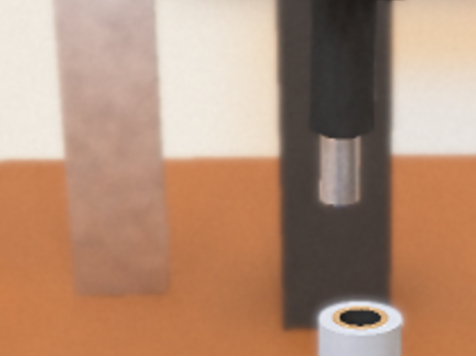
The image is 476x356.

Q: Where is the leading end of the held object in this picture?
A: (339, 204)
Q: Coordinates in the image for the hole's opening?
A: (360, 317)
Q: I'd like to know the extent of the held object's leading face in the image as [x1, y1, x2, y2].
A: [325, 200, 352, 208]
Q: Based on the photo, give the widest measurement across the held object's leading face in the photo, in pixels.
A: 27
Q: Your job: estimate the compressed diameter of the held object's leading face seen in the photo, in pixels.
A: 8
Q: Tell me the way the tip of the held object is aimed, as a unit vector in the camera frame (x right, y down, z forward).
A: [-0.04, 0.95, 0.30]
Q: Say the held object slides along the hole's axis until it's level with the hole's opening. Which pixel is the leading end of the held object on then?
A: (338, 294)
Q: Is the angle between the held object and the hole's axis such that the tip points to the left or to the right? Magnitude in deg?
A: 1° left
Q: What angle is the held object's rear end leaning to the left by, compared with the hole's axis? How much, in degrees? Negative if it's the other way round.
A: -1
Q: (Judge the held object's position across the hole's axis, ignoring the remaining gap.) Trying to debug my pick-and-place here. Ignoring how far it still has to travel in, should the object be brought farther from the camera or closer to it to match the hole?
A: Closer
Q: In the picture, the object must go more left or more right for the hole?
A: More right
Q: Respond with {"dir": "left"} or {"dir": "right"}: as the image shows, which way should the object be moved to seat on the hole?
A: {"dir": "right"}
